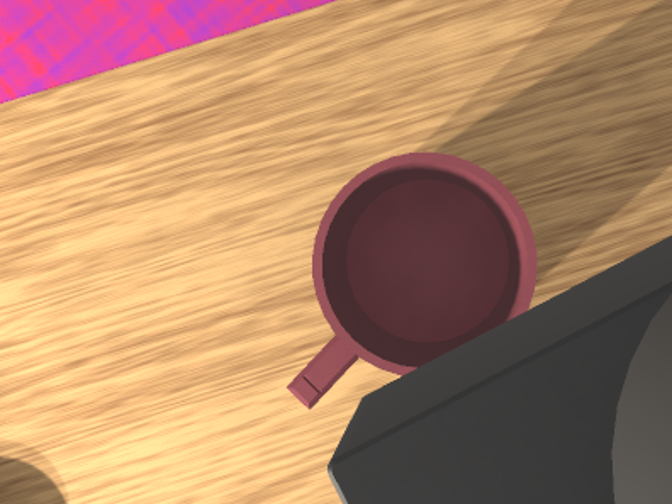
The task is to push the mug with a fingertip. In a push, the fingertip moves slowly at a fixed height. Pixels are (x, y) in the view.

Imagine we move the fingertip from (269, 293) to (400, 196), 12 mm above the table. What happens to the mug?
It slides, and turns clockwise by about 45° (seen from above).
